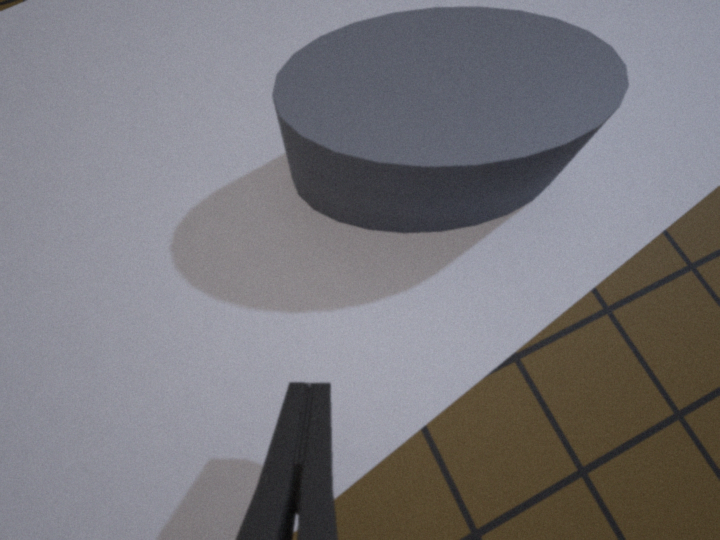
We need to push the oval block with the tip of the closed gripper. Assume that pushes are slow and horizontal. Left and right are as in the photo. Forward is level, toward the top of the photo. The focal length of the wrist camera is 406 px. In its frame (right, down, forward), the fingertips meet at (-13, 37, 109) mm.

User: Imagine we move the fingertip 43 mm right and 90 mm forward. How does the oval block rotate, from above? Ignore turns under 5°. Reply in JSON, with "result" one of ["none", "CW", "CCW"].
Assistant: {"result": "none"}
